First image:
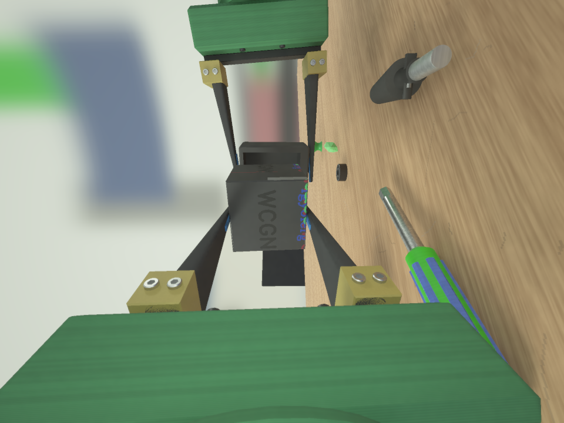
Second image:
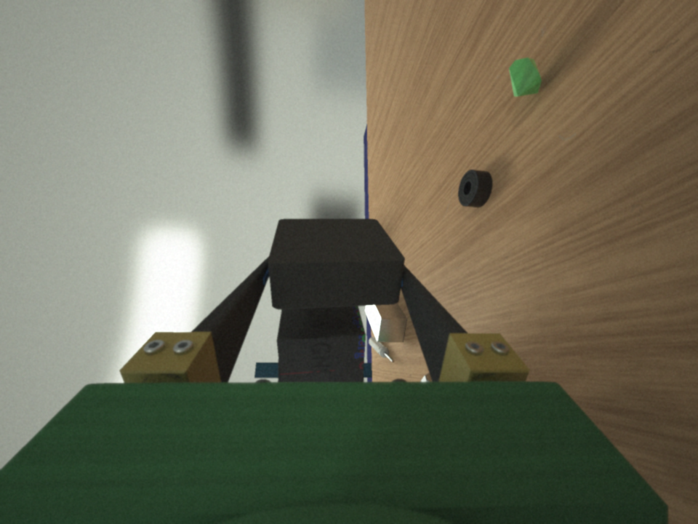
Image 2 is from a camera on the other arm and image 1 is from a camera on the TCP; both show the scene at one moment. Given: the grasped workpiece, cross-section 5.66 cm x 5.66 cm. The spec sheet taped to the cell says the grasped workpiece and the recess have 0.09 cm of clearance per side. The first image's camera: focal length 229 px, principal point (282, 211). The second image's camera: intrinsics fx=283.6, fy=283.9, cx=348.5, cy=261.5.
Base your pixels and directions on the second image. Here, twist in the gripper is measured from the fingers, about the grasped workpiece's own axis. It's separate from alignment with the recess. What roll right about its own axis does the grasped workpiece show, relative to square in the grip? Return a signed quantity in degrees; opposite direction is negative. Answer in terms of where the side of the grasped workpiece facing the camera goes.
-1.0

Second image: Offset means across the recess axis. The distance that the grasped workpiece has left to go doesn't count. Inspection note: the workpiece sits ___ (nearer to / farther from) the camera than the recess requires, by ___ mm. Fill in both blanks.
Farther from, 4.2 mm

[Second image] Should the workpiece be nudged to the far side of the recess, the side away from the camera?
No

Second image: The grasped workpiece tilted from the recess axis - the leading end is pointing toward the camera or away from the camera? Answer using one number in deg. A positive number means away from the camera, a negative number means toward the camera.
+0.8

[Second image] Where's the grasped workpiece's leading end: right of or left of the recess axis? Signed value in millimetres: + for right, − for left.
-5.3
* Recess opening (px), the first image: (272, 180)
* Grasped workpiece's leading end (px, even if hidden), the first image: (267, 194)
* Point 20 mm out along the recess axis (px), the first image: (272, 186)
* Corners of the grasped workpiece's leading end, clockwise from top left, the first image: (235, 165), (296, 164), (295, 219), (240, 221)
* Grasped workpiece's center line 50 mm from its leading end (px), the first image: (268, 215)
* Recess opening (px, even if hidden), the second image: (328, 277)
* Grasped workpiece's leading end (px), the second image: (320, 310)
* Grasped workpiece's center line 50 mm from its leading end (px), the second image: (321, 362)
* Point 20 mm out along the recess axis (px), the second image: (328, 302)
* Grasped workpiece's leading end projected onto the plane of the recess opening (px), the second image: (320, 274)
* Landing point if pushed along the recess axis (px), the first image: (267, 184)
